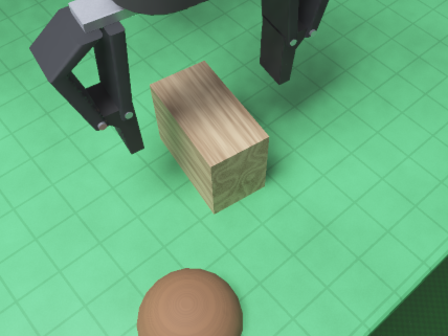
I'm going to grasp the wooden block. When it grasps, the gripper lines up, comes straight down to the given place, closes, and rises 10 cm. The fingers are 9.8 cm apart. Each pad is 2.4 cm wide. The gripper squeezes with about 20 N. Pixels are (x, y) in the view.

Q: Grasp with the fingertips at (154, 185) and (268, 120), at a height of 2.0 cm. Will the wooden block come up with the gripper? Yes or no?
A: Yes
